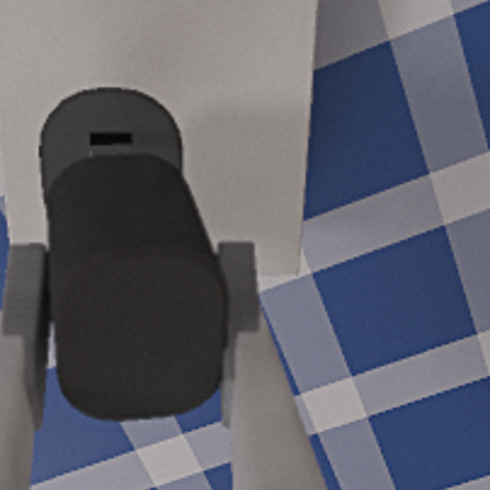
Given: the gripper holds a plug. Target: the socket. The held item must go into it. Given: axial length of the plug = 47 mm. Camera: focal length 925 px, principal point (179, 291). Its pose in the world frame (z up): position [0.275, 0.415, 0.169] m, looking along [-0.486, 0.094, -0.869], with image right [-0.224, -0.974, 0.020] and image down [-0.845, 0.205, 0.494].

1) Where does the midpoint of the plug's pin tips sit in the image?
(111, 188)
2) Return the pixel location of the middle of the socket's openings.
(112, 173)
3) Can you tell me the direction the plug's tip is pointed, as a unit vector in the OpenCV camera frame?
[-0.15, -0.49, 0.86]
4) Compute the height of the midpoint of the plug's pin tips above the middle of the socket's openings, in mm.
5.9
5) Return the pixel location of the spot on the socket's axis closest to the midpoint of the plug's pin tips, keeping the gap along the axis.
(110, 187)
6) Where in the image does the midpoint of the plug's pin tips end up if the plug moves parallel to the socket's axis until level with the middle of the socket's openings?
(112, 174)
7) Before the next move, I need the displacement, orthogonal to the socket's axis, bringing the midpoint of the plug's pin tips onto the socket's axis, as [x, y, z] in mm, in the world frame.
[0.1, 0.1, 0.0]
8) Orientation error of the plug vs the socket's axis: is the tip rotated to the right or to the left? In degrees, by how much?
7.1° left
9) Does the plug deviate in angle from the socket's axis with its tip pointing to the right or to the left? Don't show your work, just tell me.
left
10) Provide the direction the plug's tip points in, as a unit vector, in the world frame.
[0.03, 0.12, -0.99]
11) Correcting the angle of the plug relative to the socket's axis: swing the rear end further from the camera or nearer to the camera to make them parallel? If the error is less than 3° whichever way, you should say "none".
none
